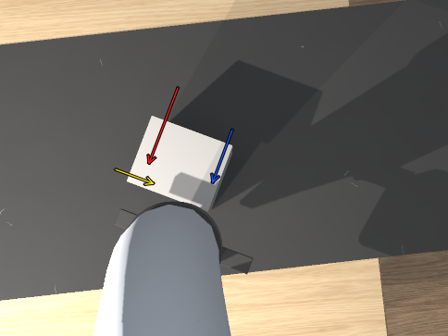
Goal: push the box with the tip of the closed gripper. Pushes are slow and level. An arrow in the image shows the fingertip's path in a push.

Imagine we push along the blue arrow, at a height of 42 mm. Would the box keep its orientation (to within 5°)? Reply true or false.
false
